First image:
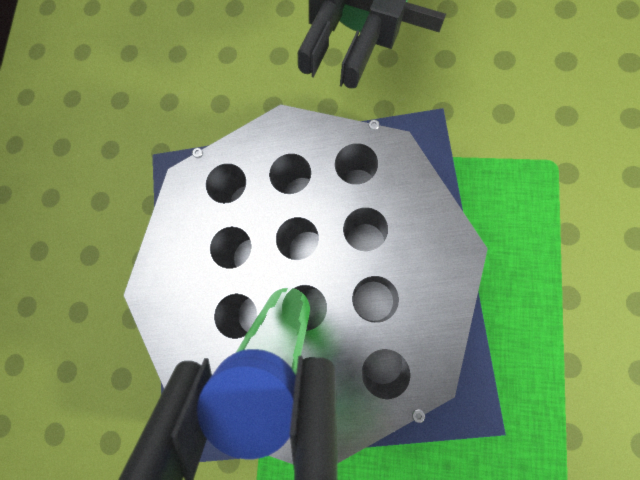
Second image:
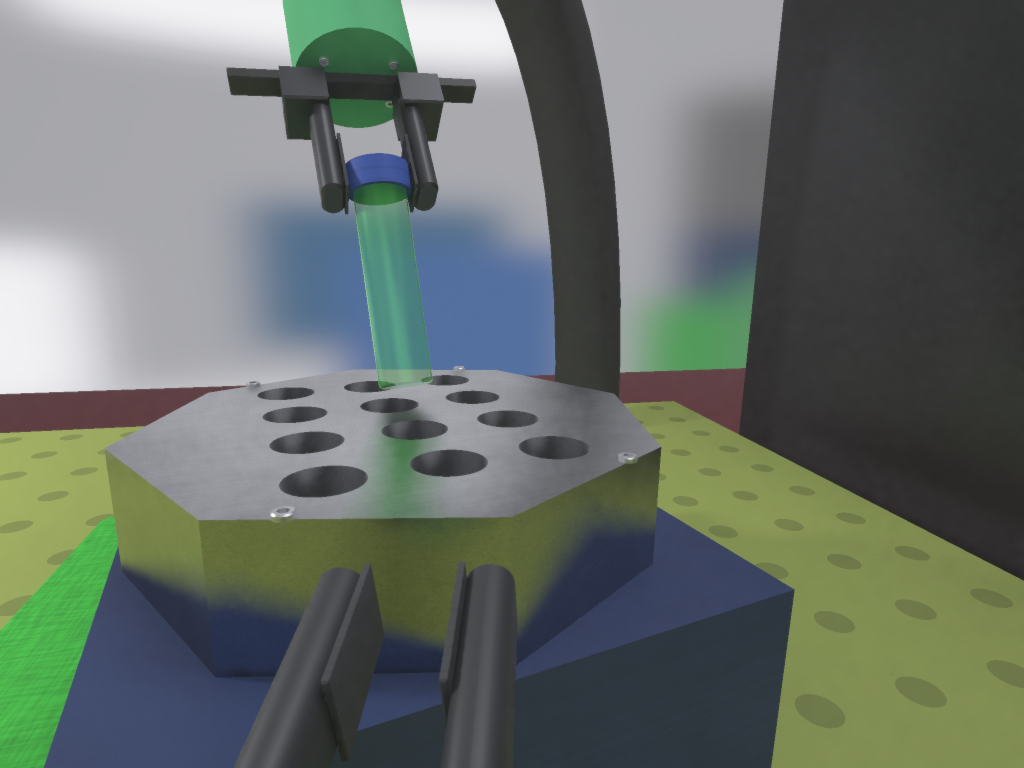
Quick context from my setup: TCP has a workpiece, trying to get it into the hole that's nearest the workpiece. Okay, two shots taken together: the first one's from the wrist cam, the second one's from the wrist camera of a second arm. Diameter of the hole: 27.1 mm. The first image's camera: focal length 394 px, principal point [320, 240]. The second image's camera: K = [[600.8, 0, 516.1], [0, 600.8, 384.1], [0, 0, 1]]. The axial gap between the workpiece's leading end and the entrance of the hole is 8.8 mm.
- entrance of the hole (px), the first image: [304, 307]
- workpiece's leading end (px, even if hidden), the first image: [288, 308]
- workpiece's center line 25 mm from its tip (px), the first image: [282, 323]
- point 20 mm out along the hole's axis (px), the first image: [299, 307]
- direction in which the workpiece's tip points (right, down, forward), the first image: [0.04, -0.13, 0.99]
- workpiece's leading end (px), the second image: [406, 385]
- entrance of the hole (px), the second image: [389, 405]
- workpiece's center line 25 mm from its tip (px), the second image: [399, 333]
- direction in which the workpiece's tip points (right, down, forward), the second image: [0.15, 0.99, -0.05]
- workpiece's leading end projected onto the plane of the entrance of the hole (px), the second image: [406, 403]
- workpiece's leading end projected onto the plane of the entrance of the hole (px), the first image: [290, 308]
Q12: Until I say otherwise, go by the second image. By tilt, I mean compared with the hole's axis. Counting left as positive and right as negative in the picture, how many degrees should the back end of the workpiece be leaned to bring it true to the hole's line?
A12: -6.0°
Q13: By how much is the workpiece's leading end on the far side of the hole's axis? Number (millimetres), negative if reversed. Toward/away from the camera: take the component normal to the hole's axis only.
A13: 1.7
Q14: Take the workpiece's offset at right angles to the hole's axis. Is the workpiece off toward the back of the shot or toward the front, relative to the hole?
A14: Toward the back
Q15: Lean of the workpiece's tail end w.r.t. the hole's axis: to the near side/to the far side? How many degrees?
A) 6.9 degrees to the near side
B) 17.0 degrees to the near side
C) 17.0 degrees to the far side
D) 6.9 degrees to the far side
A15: C
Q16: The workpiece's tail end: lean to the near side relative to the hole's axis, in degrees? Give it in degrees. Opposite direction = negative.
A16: -17.0
